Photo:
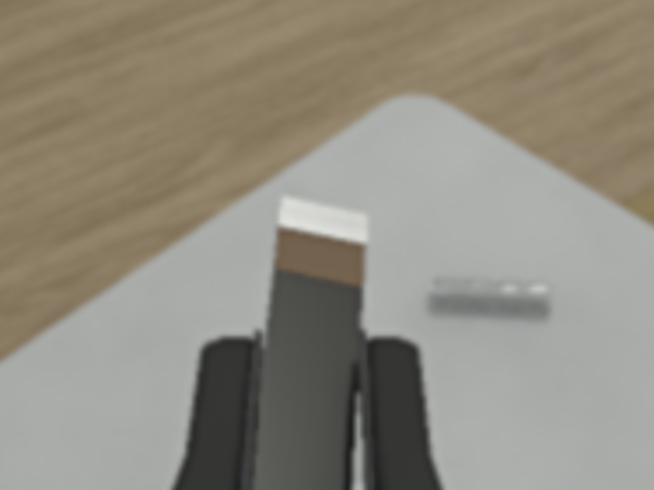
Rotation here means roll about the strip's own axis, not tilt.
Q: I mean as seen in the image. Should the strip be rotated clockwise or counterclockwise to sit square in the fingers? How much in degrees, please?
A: 13 deg counterclockwise
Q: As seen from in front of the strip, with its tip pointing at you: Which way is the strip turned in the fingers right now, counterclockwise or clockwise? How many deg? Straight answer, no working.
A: 13 deg counterclockwise
